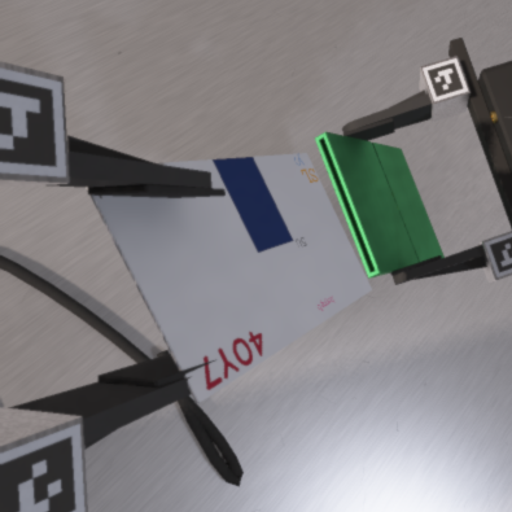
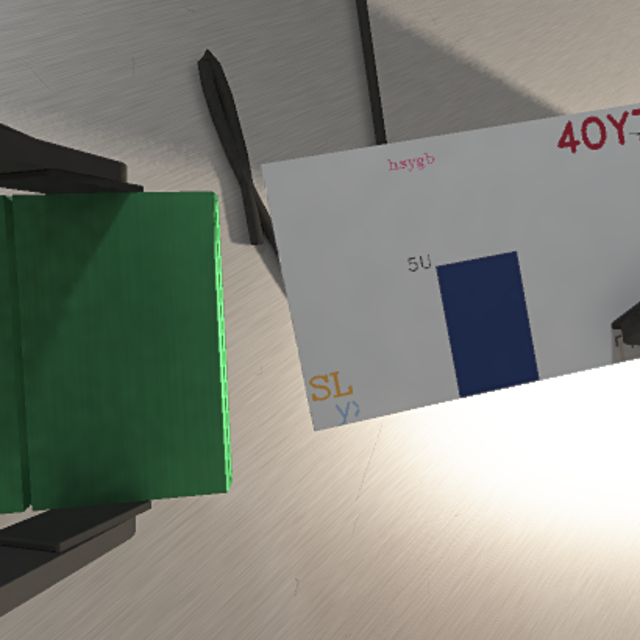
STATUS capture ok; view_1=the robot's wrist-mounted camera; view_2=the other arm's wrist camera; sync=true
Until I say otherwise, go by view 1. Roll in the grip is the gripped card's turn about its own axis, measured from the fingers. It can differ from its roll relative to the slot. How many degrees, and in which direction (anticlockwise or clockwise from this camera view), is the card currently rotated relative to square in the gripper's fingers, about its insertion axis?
22°, anticlockwise

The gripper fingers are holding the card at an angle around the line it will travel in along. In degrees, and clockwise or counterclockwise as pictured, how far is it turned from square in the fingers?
22 degrees, counterclockwise

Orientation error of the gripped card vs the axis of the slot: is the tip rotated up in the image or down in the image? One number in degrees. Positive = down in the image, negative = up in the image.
-8
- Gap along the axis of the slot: 13 mm
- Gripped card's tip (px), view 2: (287, 299)
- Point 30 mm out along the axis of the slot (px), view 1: (297, 204)
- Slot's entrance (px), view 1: (346, 204)
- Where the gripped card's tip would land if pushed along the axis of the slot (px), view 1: (357, 221)
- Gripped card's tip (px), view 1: (339, 222)

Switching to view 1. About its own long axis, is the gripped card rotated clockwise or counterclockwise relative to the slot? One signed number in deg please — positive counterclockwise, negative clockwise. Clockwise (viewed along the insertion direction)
0
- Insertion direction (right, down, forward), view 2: [-0.98, 0.04, -0.17]
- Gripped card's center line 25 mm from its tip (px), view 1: (300, 235)
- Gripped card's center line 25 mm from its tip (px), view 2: (410, 276)

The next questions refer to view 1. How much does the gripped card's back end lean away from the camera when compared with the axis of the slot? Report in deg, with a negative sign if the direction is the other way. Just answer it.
-4

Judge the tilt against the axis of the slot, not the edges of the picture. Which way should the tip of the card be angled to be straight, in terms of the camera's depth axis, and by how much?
Toward the camera, 4°
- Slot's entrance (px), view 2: (223, 341)
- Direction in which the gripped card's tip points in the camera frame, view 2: [-0.97, 0.19, -0.15]
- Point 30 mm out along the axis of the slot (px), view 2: (375, 332)

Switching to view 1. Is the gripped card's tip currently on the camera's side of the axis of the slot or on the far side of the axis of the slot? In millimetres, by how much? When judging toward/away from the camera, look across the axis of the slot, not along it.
Camera's side, 5 mm
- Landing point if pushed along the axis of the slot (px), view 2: (220, 303)
